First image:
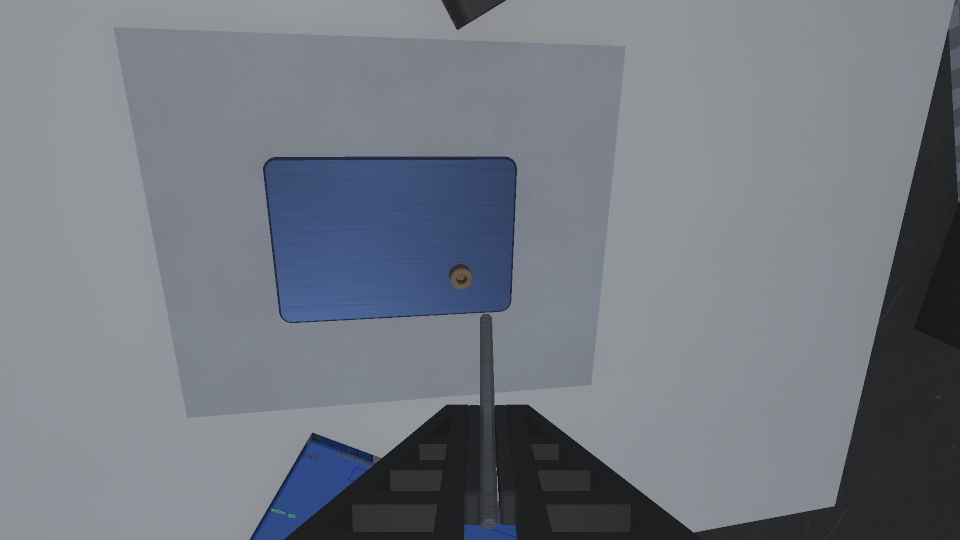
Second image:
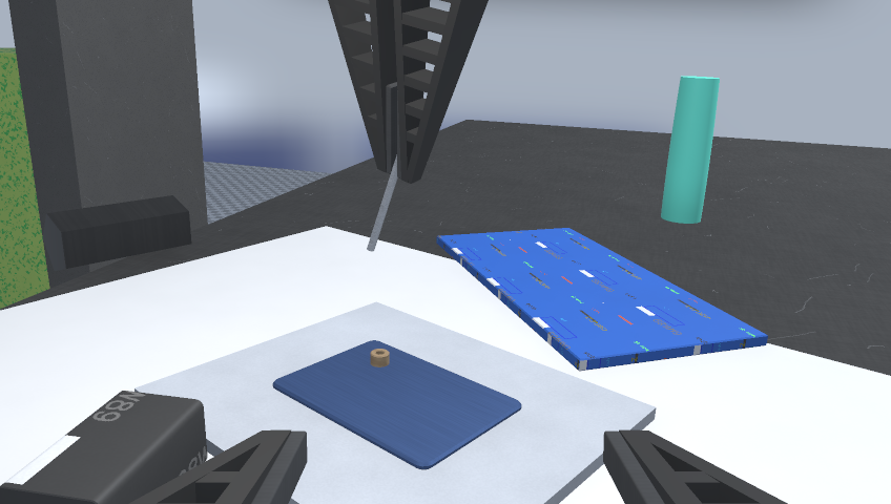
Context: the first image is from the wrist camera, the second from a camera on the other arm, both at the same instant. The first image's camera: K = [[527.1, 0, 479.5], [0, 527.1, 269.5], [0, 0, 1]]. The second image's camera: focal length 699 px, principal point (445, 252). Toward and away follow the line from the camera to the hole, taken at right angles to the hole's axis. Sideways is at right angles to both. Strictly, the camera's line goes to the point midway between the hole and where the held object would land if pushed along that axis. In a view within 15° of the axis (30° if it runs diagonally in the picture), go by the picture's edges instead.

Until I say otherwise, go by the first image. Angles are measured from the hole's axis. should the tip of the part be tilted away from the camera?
yes
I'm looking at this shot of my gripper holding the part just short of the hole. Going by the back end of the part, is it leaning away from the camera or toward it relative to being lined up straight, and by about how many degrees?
Away from the camera, 10°
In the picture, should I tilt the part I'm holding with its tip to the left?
Yes
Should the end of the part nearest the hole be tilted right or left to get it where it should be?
left
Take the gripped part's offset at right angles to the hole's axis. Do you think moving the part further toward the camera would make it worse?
Yes
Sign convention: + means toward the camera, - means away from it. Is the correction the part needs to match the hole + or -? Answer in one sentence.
The correction is -.
